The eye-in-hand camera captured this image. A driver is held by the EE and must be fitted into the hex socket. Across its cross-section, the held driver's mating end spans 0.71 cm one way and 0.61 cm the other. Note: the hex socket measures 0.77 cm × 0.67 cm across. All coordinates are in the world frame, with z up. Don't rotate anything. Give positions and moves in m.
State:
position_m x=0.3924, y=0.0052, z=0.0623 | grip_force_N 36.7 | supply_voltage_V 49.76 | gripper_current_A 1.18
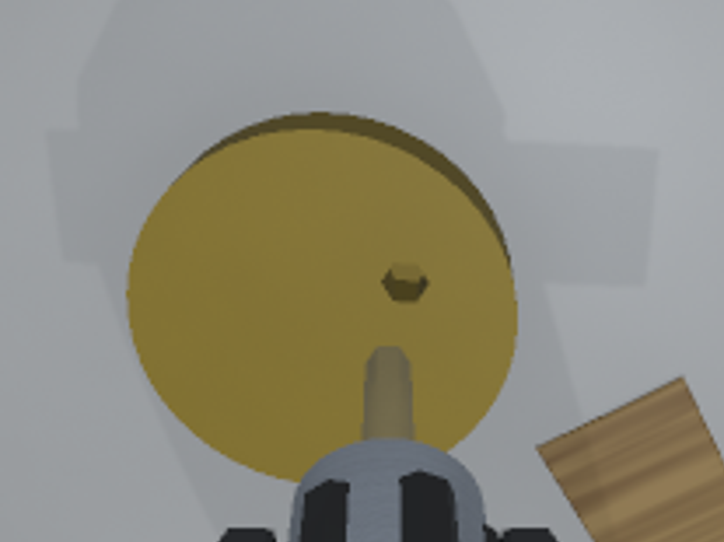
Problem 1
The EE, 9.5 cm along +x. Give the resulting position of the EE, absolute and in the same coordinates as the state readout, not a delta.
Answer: x=0.4874, y=0.0052, z=0.0623
